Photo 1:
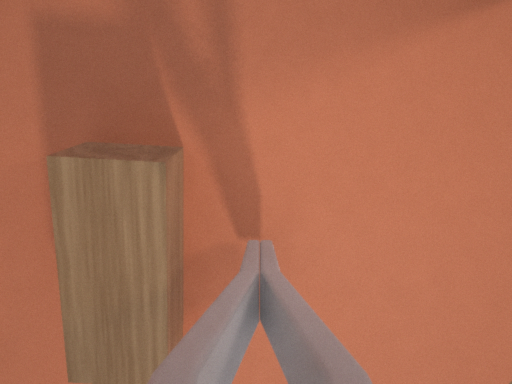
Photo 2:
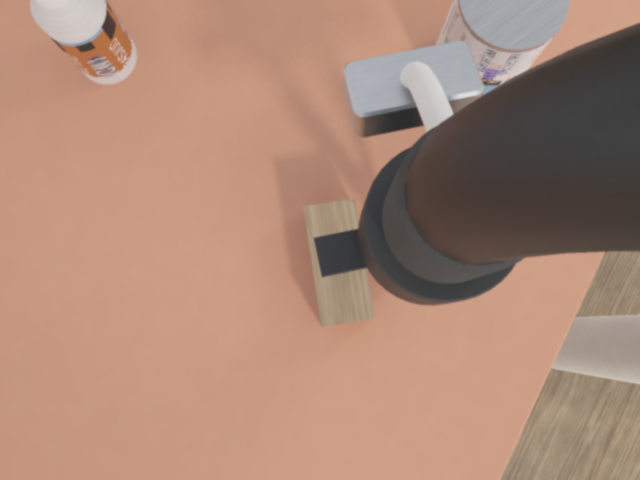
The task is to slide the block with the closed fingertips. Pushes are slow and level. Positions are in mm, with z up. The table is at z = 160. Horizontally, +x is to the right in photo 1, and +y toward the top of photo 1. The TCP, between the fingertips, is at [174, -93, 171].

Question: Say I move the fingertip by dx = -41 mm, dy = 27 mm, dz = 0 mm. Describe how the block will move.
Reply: It slides, and turns counterclockwise by about 20° (seen from above).
